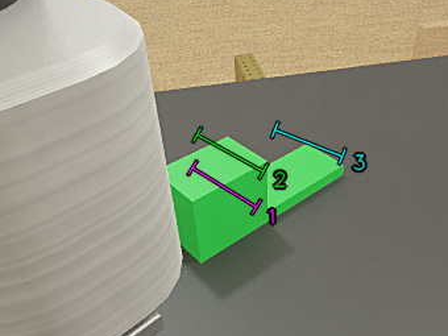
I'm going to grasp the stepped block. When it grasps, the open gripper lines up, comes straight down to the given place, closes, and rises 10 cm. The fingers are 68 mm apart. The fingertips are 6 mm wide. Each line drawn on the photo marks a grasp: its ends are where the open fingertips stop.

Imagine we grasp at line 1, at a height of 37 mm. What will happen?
It's held firmly, and lifts cleanly.
